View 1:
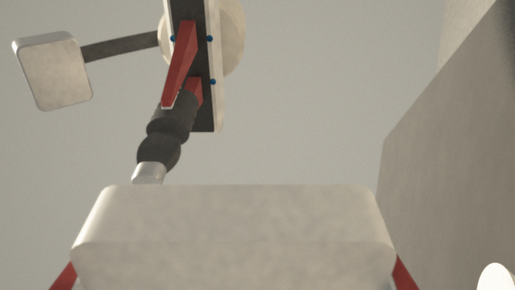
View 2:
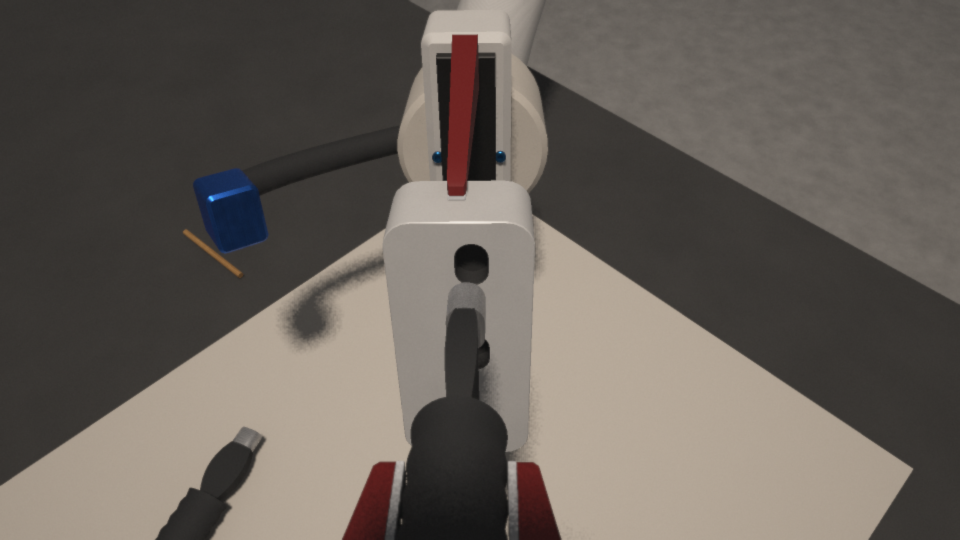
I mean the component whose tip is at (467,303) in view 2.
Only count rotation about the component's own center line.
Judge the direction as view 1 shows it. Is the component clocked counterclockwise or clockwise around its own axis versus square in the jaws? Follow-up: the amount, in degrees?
0.0°
